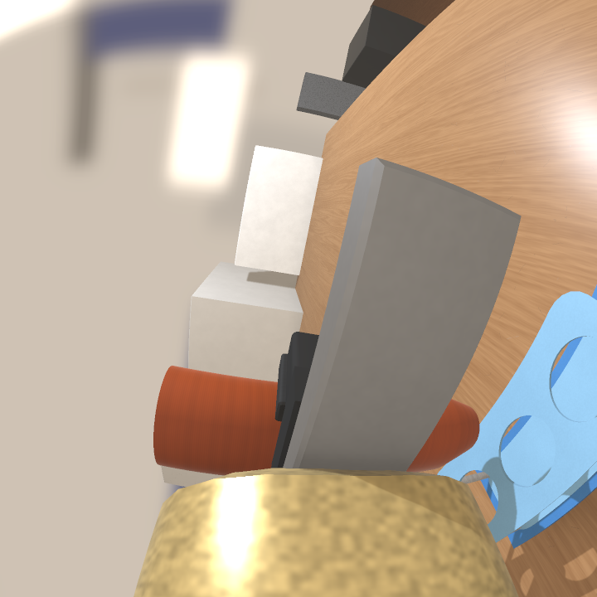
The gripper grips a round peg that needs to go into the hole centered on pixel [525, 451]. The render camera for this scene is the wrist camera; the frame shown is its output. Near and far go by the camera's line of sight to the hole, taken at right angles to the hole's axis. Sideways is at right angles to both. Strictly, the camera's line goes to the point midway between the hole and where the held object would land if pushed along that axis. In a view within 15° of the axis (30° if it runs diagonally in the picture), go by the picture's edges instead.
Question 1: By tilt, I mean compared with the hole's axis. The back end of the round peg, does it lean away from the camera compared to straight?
No
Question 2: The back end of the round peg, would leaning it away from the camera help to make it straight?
Yes
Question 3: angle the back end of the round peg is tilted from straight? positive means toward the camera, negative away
+4°
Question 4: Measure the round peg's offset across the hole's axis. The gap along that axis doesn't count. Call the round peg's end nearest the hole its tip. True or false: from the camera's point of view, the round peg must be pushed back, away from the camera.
False
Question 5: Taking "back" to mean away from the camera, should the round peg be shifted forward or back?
forward
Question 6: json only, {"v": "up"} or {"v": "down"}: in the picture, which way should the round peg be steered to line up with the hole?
{"v": "down"}
